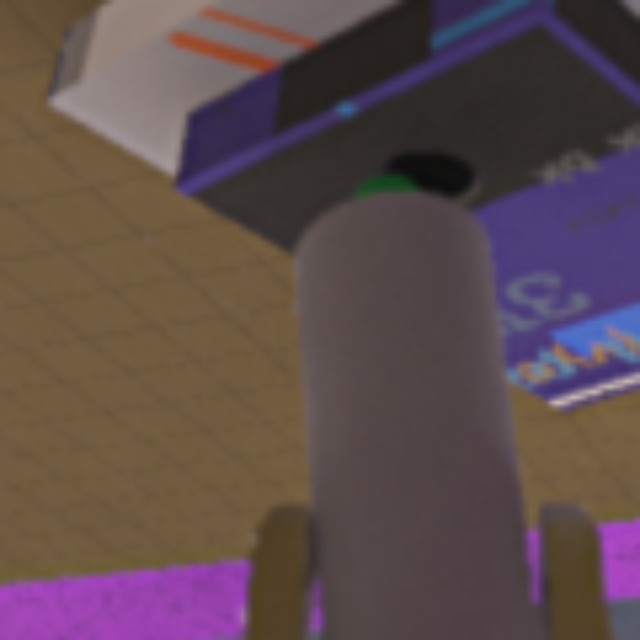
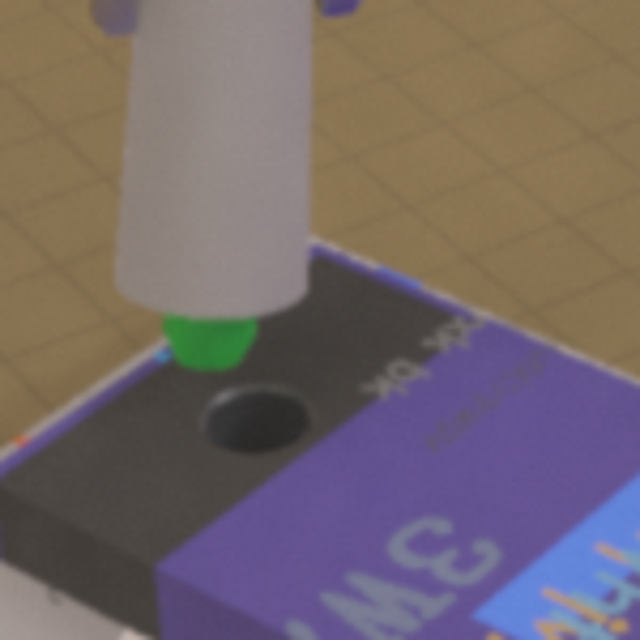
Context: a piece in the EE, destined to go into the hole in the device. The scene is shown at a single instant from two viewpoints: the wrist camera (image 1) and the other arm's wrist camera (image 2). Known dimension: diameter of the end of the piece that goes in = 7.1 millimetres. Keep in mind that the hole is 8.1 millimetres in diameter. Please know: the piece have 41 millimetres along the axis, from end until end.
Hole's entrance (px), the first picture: (427, 181)
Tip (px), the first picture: (386, 197)
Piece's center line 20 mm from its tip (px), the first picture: (409, 420)
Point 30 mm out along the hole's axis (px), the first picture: (412, 564)
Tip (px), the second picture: (208, 356)
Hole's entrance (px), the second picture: (257, 418)
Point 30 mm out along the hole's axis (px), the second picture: (231, 88)
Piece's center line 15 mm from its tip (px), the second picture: (216, 175)
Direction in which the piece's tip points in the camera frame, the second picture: [-0.08, 0.94, 0.32]
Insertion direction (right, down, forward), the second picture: [0.01, 0.85, 0.53]
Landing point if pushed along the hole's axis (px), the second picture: (211, 396)
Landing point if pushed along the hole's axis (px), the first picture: (388, 155)

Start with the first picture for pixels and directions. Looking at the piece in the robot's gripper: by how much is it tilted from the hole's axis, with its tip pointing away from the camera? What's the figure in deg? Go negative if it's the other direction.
12

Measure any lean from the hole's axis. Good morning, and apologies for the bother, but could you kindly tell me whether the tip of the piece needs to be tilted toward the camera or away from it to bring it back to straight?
Toward

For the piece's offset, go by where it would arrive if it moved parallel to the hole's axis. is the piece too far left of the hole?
yes

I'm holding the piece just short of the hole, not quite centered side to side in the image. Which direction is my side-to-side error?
Leftward.

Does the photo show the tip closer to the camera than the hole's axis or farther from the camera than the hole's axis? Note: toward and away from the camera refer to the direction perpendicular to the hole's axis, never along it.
Closer

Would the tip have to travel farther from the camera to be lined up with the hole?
Yes

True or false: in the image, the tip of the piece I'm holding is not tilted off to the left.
False

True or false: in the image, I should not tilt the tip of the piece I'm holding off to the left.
True
